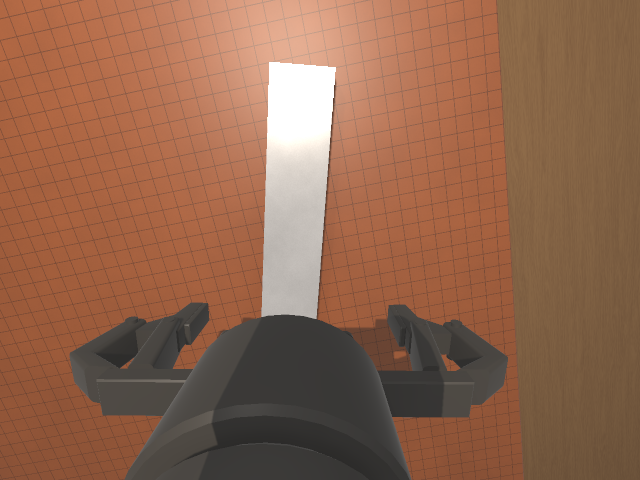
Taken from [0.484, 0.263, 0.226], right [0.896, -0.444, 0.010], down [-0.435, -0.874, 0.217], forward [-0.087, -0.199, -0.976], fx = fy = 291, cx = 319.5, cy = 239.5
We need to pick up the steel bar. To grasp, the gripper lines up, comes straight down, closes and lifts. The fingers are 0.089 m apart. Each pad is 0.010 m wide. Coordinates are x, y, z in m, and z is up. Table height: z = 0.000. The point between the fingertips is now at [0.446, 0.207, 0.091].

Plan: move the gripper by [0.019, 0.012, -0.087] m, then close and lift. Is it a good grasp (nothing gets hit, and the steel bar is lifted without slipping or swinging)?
Yes.

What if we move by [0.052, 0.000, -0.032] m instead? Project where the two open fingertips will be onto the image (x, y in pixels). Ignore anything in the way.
[304, 250] and [454, 252]

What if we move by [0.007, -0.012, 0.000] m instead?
[233, 325] and [409, 327]
